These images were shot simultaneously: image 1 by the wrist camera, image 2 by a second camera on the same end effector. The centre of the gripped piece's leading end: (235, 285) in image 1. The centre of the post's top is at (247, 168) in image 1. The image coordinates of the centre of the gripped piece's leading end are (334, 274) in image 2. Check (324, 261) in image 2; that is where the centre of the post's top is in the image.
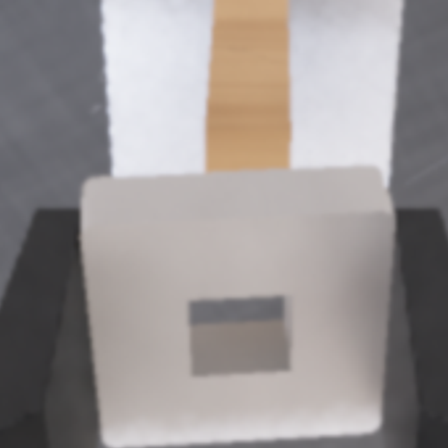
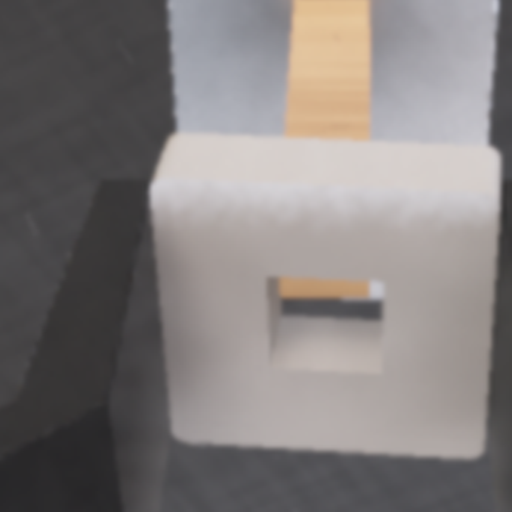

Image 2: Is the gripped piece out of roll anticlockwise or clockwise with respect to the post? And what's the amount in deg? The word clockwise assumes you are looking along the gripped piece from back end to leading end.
Anticlockwise, 1 degree
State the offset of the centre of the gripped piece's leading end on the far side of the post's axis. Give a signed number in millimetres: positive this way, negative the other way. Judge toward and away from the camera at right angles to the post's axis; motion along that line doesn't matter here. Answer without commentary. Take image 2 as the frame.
-6
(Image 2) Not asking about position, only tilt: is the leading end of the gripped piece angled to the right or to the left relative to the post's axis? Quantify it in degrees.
Right, 5 degrees
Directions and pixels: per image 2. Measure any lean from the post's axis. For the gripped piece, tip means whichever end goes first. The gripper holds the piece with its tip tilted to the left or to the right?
The tip is tilted to the right.
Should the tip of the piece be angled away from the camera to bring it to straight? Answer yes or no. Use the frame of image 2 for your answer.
no
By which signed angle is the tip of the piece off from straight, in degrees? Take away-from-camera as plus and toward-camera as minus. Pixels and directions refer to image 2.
+2°
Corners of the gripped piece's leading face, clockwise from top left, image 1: (81, 176), (383, 161), (368, 380), (104, 395)
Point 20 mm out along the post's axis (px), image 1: (245, 293)
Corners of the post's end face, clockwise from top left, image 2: (278, 223), (371, 224), (369, 297), (279, 296)
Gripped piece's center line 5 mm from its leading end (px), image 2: (328, 309)
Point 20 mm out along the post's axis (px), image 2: (320, 407)
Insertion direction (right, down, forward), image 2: [0.00, -0.60, 0.80]
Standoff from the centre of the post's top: 10 mm
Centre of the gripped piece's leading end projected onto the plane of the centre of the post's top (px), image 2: (335, 204)
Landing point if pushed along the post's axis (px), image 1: (237, 222)
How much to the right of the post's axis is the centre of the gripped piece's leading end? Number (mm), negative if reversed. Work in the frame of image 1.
-1
